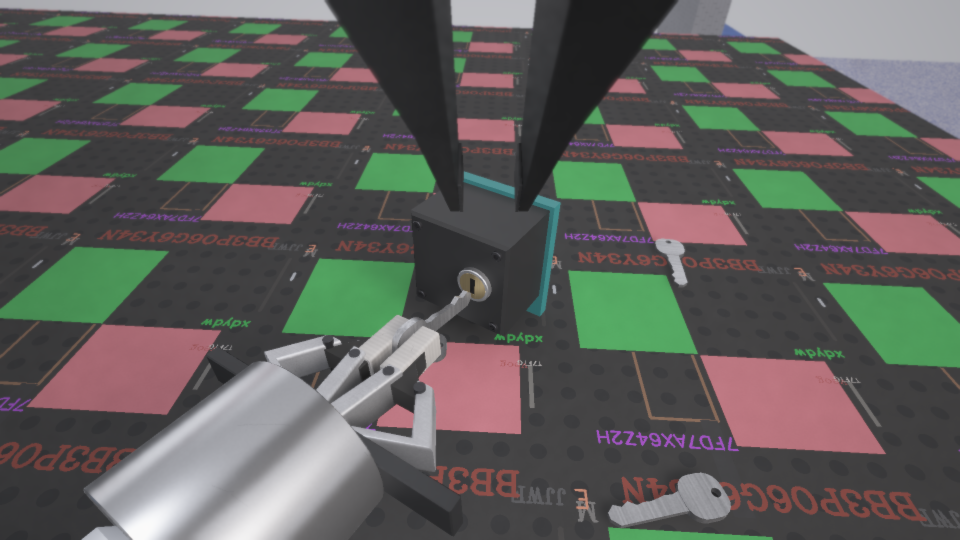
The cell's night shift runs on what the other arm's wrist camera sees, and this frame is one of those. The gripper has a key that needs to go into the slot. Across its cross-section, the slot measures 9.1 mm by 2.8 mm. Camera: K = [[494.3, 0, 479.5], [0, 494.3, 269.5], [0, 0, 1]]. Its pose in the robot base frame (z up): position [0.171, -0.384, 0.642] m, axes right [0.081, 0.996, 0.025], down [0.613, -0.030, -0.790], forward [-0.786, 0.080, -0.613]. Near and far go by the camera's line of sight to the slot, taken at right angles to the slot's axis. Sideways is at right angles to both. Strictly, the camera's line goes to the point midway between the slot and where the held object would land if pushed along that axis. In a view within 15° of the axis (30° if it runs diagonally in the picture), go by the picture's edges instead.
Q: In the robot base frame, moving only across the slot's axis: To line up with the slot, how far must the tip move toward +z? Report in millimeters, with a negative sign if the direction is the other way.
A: 3.8
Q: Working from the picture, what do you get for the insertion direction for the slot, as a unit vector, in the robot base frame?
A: [-0.79, 0.61, 0.00]
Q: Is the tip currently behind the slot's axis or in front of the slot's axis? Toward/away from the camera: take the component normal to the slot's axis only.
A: behind
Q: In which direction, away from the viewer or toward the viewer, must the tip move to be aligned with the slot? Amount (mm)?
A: toward, 3.4 mm
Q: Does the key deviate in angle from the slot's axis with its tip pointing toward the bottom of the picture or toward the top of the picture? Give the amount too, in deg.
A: down, 5 degrees
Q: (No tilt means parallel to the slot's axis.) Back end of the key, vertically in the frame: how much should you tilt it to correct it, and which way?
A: 5°, down
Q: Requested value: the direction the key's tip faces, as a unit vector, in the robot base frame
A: [-0.75, 0.67, -0.03]
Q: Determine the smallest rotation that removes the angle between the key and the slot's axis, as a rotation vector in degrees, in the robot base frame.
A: [1, 2, 4]
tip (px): (469, 294)
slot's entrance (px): (472, 286)
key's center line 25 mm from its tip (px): (434, 321)
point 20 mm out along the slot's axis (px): (447, 309)
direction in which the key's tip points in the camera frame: [0.60, -0.45, 0.66]
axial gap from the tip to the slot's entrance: 2.1 mm
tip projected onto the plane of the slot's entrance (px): (471, 292)
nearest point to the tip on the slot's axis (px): (469, 288)
